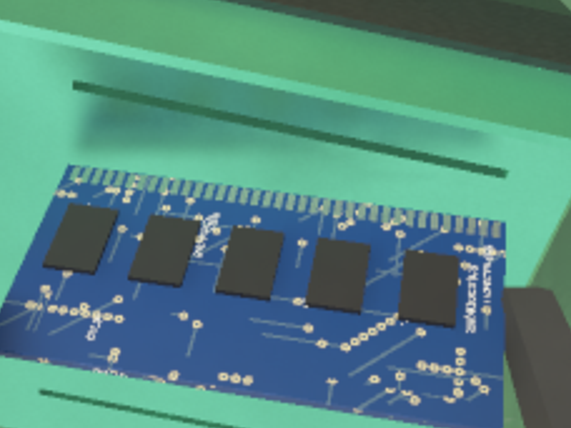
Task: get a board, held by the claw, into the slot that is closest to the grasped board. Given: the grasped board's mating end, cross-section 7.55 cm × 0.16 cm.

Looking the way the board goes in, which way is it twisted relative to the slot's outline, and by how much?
Counterclockwise, 11°
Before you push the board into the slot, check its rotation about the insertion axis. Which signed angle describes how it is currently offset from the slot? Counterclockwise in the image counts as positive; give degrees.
+11°
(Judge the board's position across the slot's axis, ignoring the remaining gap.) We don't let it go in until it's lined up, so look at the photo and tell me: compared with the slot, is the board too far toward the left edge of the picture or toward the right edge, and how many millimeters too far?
Toward the left edge, 1.0 mm
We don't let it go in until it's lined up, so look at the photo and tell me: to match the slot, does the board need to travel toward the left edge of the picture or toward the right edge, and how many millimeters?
Toward the right edge, 1.0 mm
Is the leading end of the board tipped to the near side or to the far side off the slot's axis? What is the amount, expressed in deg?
5° to the near side
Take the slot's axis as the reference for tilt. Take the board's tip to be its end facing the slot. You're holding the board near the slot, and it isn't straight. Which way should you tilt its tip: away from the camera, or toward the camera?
away
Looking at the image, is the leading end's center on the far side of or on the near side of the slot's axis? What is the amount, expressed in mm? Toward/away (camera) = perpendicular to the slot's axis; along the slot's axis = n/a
9.0 mm to the far side
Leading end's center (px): [279, 194]
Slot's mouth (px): [292, 130]
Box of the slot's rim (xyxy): [79, 81, 502, 177]
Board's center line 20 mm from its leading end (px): [257, 284]
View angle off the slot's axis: 37°
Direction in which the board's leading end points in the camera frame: [0.20, -0.64, 0.74]
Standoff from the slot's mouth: 6.6 mm
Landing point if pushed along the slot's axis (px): [282, 170]
